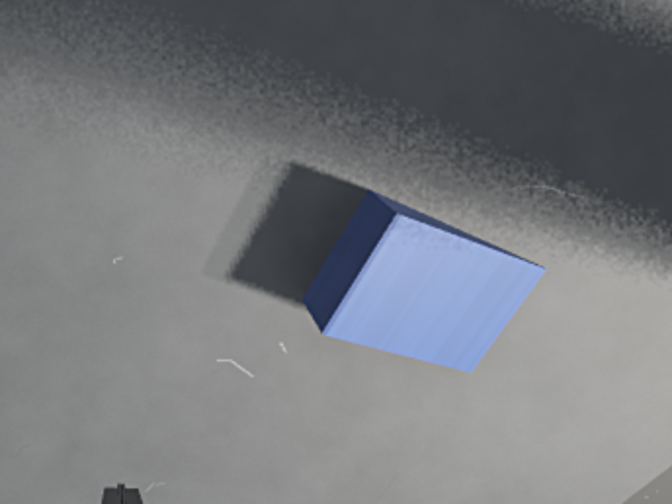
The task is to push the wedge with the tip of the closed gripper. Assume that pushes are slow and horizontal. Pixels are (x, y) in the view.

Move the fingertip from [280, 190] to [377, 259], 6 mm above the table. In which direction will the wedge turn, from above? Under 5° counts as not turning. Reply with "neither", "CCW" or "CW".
neither
